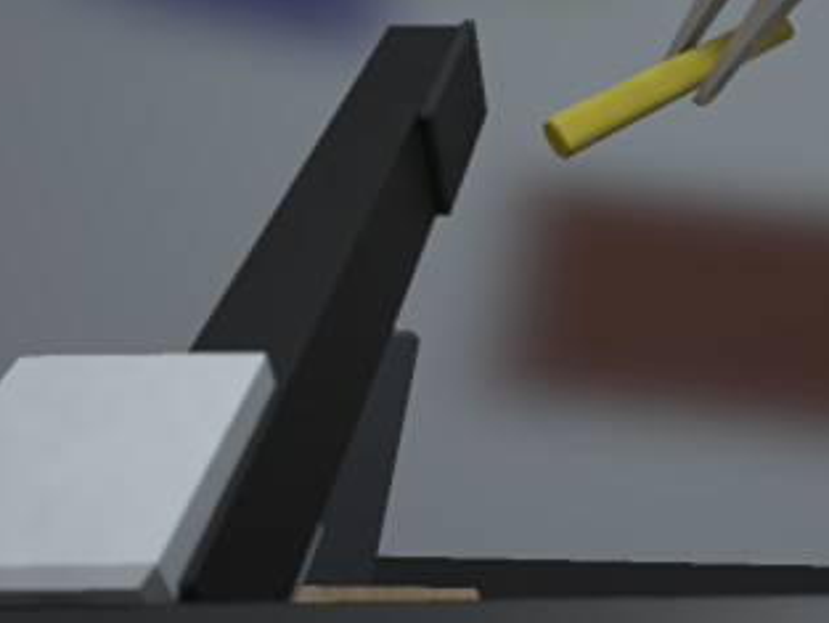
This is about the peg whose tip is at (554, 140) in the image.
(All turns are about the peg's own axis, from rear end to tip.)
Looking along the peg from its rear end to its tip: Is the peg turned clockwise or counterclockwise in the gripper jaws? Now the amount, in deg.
18° counterclockwise
